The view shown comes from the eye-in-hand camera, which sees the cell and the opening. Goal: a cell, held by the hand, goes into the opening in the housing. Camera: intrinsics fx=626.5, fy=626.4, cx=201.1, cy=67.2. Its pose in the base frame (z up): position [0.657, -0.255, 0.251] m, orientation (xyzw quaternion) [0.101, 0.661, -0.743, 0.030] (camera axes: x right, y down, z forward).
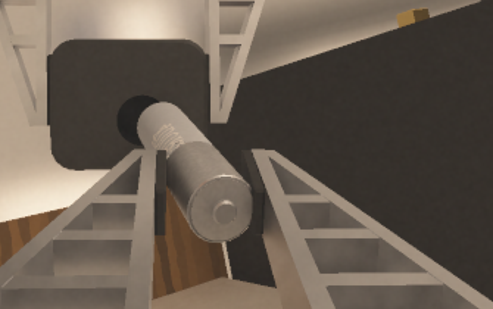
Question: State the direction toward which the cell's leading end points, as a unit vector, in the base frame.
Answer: [0.12, -0.94, 0.33]

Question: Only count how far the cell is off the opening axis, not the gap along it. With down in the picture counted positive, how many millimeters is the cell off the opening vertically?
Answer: 1 mm

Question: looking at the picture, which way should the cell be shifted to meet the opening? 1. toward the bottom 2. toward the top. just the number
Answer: 2
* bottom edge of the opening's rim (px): (142, 145)

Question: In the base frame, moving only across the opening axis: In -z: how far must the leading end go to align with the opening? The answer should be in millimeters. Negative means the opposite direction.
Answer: -2
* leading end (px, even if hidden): (161, 126)

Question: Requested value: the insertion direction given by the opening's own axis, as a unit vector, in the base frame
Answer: [0.00, -0.99, 0.14]
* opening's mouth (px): (142, 120)

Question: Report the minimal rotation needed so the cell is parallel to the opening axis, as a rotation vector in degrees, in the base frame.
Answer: [11, -1, -7]

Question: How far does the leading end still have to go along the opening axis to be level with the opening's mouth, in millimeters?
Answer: Can't tell exactly when looking along the axis: probably 0 to 14 mm. A side view would help.
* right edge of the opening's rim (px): (167, 120)

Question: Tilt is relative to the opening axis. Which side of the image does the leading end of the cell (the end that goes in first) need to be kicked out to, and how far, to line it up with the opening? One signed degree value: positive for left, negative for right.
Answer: -9°

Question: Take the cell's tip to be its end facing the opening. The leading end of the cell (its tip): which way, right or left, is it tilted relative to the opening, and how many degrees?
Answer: Left, 9°
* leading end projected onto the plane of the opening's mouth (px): (160, 124)
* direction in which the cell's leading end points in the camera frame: [-0.26, -0.19, 0.95]

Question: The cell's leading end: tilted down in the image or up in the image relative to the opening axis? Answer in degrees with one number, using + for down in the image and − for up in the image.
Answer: -10

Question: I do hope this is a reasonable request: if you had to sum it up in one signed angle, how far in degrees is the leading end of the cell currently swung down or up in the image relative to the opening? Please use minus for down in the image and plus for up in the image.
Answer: +10°

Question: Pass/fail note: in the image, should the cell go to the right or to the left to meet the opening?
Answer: To the left

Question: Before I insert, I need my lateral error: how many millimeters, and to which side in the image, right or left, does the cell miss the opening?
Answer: 4 mm, right
